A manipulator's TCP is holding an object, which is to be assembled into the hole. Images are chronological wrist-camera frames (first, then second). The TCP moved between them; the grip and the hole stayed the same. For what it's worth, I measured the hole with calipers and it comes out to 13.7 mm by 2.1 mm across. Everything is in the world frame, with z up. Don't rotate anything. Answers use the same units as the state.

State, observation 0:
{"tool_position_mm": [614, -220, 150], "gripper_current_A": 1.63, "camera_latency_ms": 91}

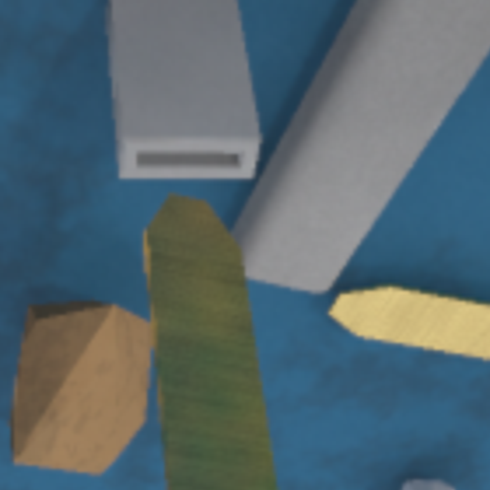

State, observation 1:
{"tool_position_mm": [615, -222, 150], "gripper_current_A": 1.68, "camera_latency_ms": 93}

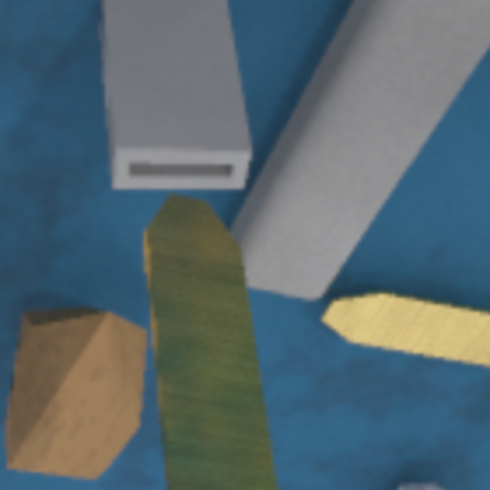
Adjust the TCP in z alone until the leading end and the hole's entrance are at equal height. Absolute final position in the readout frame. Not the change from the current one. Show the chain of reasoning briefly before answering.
Now at [615, -222, 150]
Move by [0, 0, -7]
x: 615 + 0 = 615
y: -222 + 0 = -222
z: 150 - 7 = 143
Final answer: [615, -222, 143]
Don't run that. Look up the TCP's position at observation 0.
[614, -220, 150]
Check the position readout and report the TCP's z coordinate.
150
